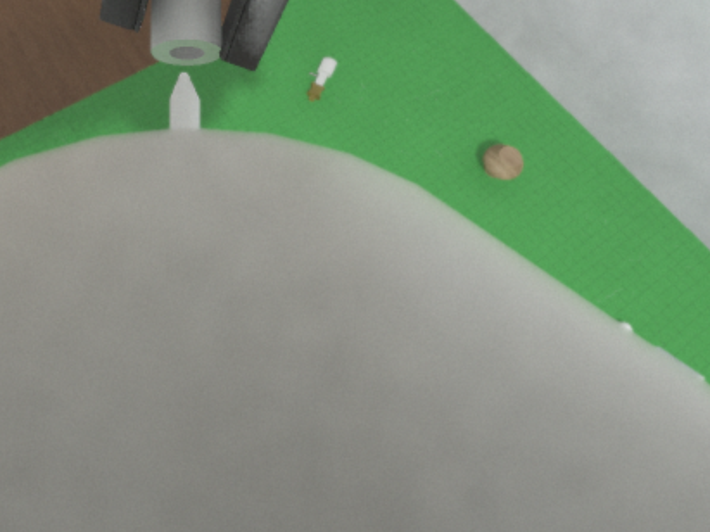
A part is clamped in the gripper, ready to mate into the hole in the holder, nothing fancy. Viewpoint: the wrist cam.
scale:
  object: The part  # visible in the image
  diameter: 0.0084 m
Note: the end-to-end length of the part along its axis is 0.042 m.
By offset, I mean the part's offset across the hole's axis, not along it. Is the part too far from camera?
No

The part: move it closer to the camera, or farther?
Farther

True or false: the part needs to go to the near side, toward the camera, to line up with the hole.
False

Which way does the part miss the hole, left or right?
left

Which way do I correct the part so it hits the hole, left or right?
right

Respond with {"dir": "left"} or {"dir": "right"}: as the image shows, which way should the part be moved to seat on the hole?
{"dir": "right"}
